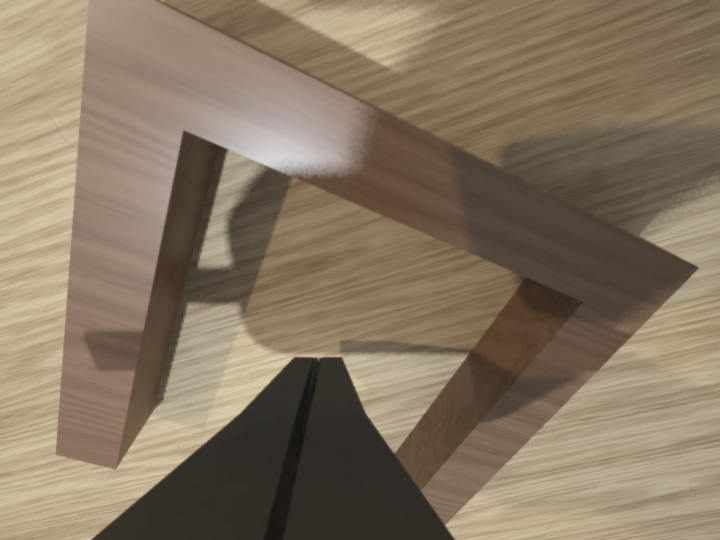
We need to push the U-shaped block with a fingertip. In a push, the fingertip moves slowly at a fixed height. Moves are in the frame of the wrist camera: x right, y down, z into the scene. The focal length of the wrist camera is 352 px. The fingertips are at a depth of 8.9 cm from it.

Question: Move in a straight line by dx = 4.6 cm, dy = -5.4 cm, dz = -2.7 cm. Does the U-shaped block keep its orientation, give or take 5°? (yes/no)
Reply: yes
